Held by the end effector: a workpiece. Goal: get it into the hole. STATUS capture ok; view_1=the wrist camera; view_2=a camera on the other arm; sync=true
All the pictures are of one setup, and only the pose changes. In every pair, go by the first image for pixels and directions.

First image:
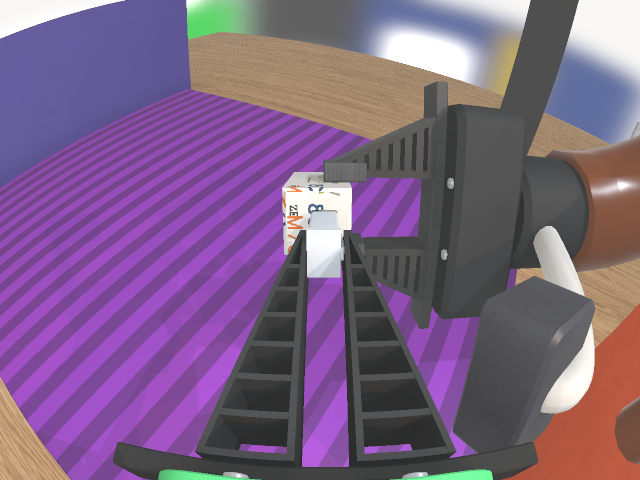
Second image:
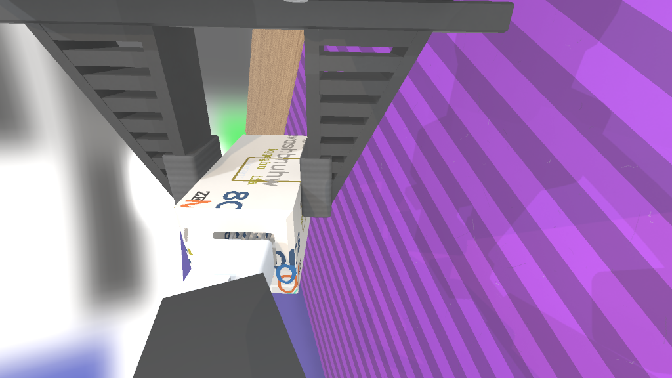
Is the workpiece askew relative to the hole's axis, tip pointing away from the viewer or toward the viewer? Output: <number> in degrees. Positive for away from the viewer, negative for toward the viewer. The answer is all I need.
0
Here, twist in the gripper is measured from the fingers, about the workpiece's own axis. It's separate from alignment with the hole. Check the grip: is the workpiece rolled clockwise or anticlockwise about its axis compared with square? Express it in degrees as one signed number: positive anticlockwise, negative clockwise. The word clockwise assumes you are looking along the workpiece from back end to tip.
0
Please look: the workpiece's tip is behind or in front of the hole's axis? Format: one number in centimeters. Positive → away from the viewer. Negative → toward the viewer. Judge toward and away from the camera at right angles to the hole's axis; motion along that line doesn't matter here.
0.00
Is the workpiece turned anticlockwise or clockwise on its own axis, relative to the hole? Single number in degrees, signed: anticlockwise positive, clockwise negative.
0
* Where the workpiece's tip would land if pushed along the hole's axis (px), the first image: x=324, y=228
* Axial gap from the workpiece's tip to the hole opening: 0.25 cm

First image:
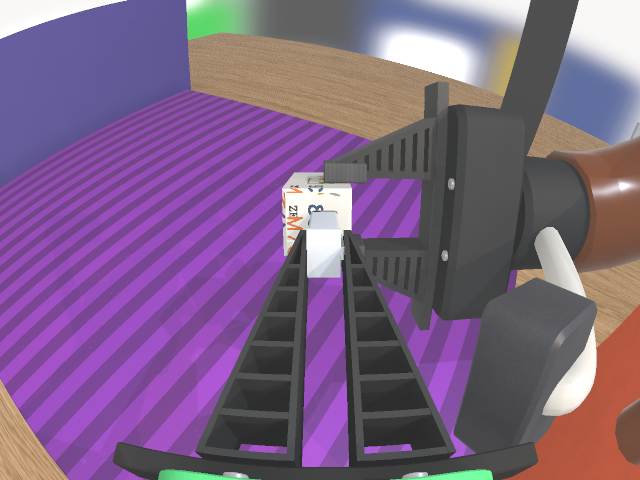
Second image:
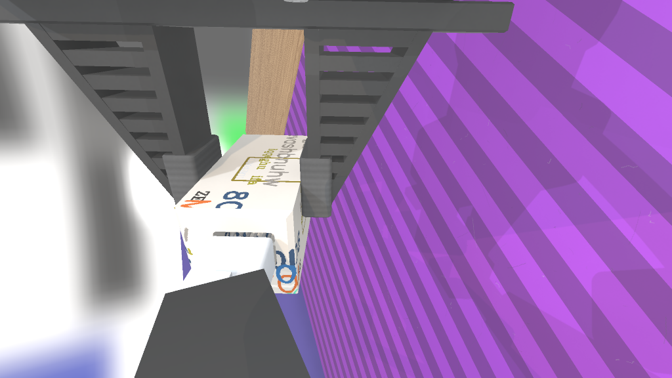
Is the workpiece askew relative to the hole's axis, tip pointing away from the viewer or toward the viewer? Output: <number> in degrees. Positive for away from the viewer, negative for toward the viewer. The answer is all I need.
0
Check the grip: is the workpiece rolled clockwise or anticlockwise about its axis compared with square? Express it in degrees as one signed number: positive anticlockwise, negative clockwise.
0
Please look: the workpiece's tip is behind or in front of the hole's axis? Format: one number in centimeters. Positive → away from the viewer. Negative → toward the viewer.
0.00
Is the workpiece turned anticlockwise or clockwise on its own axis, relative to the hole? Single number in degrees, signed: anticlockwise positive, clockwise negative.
0
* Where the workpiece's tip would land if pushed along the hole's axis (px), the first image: x=324, y=229
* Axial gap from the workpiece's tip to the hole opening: 0.14 cm

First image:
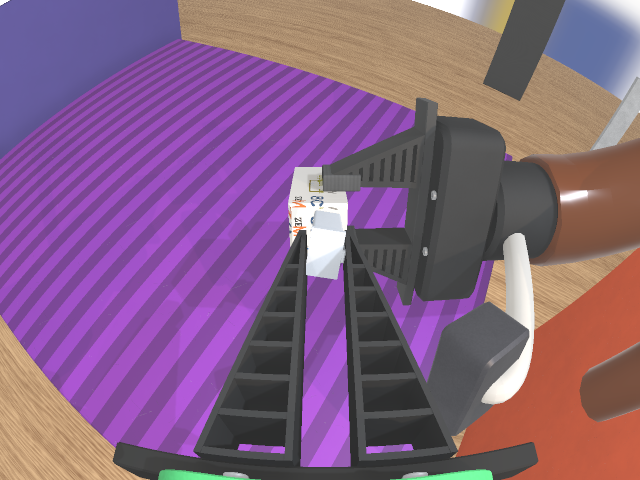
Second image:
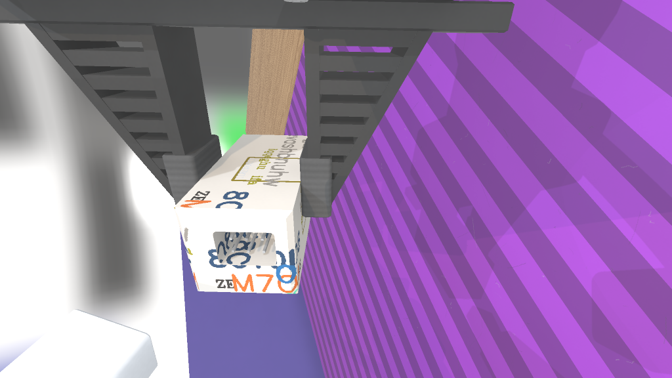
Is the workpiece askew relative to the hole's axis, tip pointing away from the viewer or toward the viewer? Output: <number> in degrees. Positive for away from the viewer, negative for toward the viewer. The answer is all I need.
12
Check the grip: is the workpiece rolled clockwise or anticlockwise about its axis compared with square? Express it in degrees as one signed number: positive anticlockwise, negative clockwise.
-9
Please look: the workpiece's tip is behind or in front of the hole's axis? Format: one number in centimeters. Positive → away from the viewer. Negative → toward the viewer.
-1.66
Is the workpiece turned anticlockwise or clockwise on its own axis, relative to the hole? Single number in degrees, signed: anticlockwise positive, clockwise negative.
-9
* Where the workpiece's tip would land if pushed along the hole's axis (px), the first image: x=323, y=204
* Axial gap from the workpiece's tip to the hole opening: 2.56 cm
